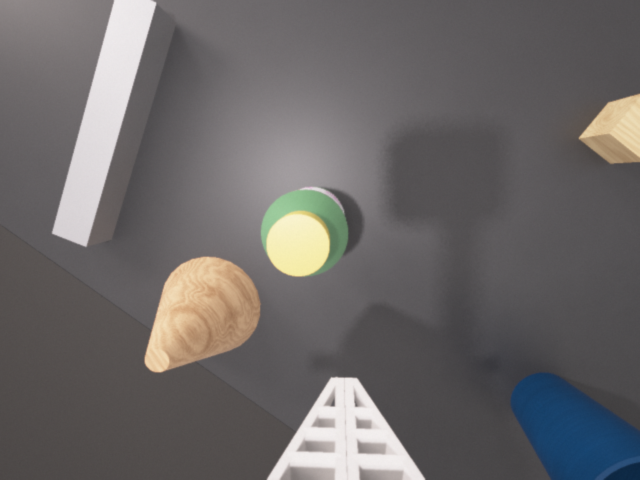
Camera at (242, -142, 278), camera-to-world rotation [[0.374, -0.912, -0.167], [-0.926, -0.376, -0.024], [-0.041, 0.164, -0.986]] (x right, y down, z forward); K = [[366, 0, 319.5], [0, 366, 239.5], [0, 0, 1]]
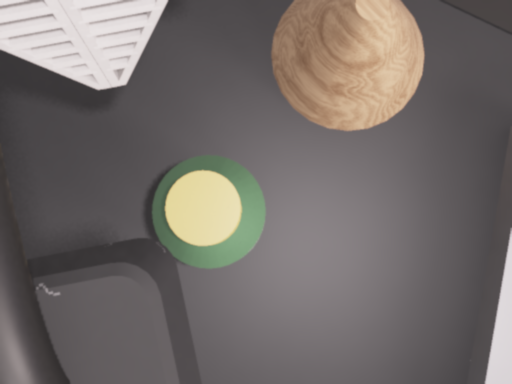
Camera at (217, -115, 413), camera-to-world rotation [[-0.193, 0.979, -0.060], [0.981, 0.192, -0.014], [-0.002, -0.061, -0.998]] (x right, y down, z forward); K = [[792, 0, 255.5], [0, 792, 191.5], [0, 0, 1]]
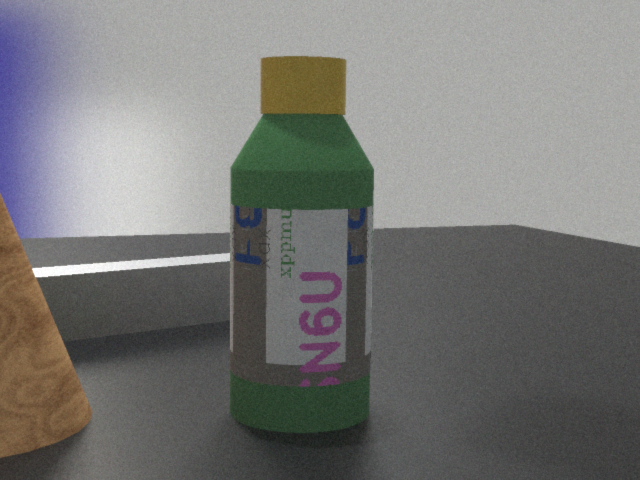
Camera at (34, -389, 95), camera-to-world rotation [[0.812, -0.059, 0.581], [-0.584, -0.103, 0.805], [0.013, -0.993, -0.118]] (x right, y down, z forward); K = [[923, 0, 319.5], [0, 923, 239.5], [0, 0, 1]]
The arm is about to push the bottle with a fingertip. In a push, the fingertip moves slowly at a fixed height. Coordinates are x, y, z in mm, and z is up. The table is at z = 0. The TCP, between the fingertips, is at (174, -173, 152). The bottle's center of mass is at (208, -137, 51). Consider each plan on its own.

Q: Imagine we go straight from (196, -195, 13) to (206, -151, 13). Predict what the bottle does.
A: It slides along, and stays upright.

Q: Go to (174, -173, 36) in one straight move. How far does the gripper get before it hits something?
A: All the way
